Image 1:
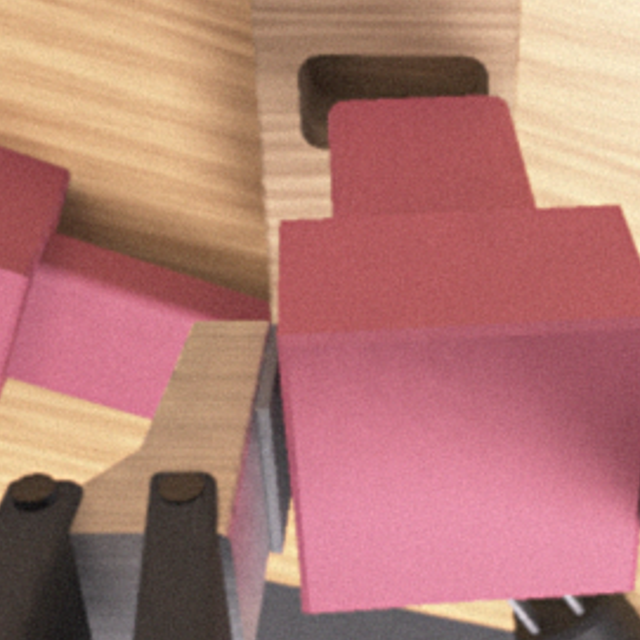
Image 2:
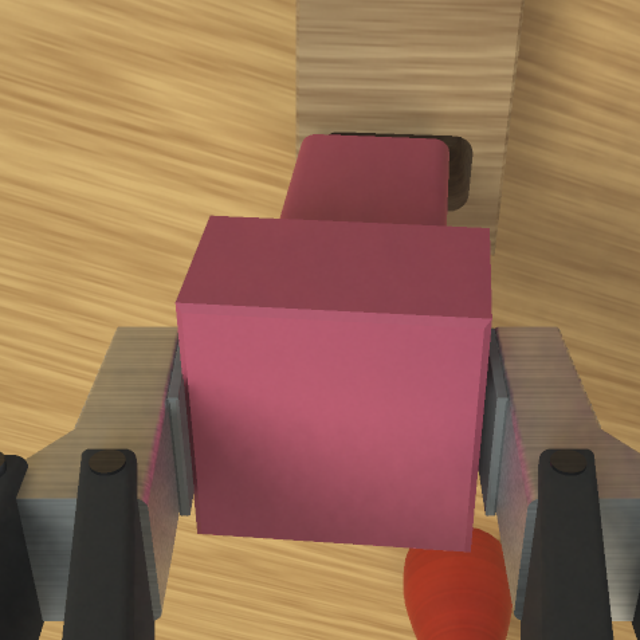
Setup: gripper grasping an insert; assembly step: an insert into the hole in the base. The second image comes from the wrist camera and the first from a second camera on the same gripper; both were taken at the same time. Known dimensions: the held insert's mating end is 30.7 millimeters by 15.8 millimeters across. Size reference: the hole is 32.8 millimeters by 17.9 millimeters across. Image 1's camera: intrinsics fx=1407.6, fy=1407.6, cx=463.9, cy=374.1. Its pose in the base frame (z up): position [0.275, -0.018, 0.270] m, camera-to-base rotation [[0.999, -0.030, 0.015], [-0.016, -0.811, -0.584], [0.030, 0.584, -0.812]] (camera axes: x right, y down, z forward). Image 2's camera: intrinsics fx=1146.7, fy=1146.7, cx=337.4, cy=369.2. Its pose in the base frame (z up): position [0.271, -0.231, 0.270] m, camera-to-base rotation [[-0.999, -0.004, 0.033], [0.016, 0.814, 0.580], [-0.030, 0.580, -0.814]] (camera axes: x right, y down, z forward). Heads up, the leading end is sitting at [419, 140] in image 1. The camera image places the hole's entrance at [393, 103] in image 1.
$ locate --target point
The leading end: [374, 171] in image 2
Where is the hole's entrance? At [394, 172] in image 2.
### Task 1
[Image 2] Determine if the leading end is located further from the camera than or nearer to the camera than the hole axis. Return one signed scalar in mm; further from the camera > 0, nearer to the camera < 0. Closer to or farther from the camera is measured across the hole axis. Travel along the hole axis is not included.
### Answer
-4
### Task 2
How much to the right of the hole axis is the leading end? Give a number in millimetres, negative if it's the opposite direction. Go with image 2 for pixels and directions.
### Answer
-4
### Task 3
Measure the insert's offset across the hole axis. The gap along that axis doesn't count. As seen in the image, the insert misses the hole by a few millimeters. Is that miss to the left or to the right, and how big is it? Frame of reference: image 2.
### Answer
To the left, 4 mm
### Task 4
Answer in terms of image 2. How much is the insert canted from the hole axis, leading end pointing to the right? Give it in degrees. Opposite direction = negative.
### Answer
4
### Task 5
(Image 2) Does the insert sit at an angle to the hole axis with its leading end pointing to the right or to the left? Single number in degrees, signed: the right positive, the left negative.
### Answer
4
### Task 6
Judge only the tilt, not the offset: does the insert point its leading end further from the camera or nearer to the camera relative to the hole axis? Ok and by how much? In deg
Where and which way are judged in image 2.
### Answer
0°
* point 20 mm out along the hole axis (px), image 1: [392, 156]
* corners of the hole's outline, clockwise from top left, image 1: [296, 54], [489, 56], [486, 151], [301, 149]
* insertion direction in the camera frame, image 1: [-0.03, -0.58, 0.81]
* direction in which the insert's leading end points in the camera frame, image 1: [-0.09, -0.58, 0.81]
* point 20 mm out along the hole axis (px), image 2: [395, 216]
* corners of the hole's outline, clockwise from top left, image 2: [319, 131], [474, 136], [467, 212], [318, 206]
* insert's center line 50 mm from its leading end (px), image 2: [354, 296]
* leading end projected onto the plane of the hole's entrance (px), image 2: [374, 157]
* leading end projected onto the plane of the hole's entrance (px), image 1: [419, 122]
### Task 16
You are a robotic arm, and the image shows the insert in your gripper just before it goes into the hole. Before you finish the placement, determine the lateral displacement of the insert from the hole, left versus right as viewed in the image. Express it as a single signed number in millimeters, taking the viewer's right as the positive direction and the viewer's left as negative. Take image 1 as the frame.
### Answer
+5 mm
